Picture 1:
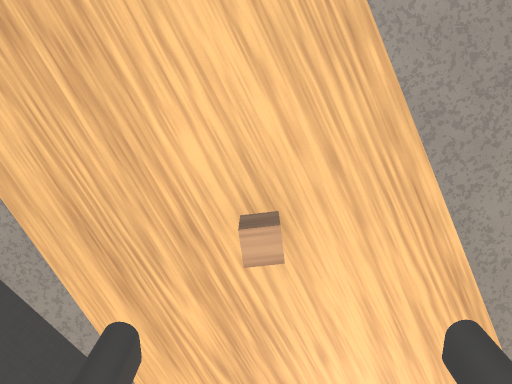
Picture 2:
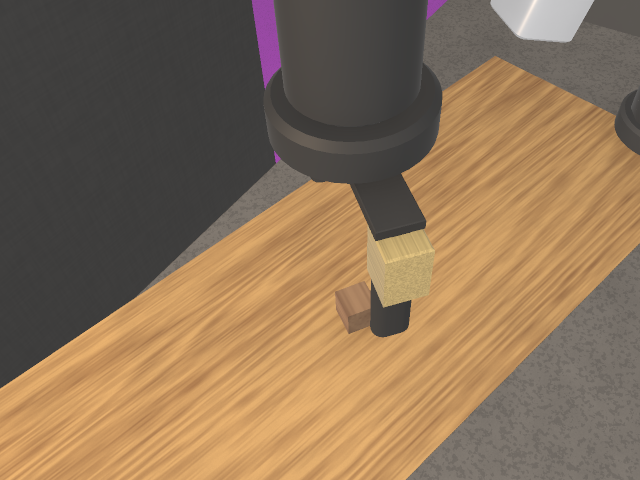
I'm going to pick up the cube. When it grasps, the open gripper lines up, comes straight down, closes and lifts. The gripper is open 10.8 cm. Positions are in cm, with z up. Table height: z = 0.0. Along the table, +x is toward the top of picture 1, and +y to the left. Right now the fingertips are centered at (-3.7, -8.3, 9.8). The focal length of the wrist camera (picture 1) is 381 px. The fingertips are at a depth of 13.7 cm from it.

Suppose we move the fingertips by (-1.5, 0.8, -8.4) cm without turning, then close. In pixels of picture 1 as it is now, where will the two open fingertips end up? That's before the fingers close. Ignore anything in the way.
(172, 270) and (357, 269)

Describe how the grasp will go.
It slips out as the fingers close.

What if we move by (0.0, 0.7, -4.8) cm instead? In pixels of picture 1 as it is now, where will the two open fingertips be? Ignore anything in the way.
(157, 278) and (382, 276)

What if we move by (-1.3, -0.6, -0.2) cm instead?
(161, 369) and (450, 368)

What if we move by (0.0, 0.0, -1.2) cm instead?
(150, 325) and (427, 323)

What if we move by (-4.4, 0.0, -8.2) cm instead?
(188, 315) and (369, 314)

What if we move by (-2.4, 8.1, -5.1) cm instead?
(16, 317) and (228, 315)

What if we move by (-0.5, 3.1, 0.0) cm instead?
(57, 357) and (353, 355)

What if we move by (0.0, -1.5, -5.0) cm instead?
(202, 277) and (426, 275)

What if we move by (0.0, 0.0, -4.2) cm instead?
(168, 284) and (400, 282)
